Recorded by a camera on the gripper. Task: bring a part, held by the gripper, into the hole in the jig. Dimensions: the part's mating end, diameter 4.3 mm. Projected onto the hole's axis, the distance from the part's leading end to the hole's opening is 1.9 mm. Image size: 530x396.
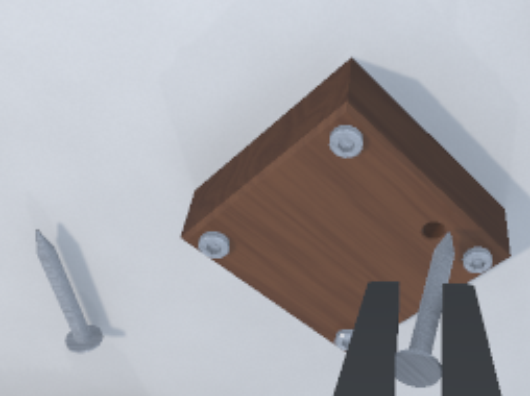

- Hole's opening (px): (433, 231)
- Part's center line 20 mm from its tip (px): (433, 297)
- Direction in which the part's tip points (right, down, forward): [0.17, -0.72, 0.67]
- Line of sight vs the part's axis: 41°
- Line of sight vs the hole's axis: 40°
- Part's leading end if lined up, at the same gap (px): (434, 237)
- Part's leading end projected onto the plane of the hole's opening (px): (449, 227)
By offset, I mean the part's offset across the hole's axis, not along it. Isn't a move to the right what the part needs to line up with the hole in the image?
No
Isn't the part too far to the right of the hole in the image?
Yes
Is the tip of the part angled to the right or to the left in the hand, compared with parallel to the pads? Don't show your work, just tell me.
Right
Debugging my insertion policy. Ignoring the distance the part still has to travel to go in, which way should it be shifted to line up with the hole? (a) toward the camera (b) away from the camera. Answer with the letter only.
b
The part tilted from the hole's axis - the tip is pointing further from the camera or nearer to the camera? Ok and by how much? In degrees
0°
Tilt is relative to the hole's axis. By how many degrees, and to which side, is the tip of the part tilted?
11° to the right
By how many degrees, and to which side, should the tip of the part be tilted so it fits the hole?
11° to the left
